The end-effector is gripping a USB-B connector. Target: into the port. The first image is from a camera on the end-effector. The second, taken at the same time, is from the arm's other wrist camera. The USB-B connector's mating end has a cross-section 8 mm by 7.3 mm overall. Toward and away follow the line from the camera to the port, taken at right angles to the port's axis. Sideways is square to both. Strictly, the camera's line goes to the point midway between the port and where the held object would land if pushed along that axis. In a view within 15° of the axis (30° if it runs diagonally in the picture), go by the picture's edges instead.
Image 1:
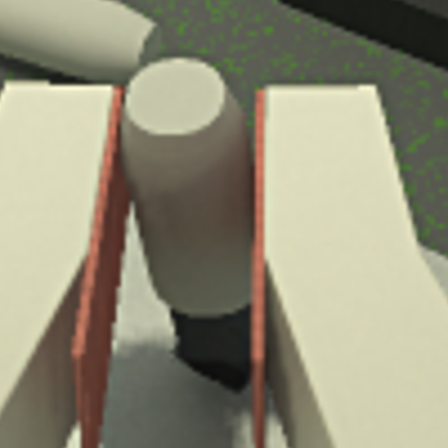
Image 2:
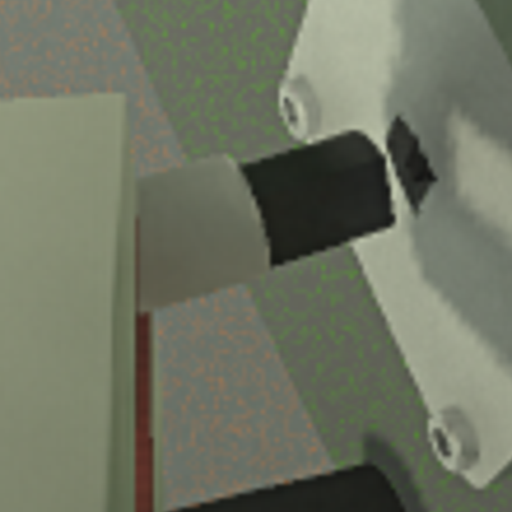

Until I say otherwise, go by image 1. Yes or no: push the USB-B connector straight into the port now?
No. Tilt the USB-B connector's back end 4° right and 3° closer to the camera, pivoting on its tip. Turn it 33° clockwise, as seen from its back end. Then push it straight in.
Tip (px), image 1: (224, 332)
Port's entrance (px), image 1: (224, 347)
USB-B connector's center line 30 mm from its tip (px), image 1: (187, 160)
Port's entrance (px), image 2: (408, 161)
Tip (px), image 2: (375, 171)
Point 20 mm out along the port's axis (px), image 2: (195, 224)
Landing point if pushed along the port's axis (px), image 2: (408, 160)
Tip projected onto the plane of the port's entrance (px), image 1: (225, 347)
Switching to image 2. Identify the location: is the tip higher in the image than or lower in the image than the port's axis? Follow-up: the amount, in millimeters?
0 mm
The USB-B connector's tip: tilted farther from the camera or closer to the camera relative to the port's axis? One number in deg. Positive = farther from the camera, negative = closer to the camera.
-5
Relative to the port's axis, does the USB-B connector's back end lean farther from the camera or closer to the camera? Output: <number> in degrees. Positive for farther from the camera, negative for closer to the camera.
+5
